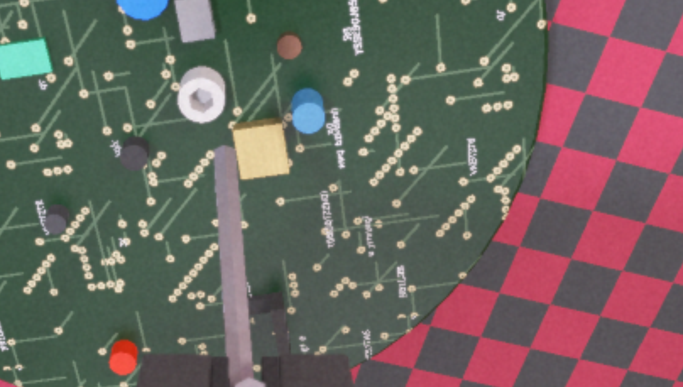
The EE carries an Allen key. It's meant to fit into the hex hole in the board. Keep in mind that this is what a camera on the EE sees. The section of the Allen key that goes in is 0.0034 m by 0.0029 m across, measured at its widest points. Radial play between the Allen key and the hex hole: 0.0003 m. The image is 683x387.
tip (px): [224, 152]
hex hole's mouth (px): [201, 100]
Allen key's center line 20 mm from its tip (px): [232, 267]
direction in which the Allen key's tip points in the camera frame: [-0.06, -0.79, 0.60]
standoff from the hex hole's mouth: 20 mm

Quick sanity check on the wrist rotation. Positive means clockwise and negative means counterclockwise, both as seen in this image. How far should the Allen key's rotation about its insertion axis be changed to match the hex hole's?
-9°

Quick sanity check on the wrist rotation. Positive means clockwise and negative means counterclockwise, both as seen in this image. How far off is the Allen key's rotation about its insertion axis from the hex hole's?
9°

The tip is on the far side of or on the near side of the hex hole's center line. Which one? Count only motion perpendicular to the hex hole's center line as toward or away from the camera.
near side

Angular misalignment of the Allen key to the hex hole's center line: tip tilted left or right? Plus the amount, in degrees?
5° left

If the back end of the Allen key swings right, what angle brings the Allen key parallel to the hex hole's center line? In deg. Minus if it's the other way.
-5

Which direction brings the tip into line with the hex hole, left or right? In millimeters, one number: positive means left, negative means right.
4

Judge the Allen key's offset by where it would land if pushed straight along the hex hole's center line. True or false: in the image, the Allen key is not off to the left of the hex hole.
True

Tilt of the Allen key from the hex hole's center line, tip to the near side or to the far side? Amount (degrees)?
21° to the near side
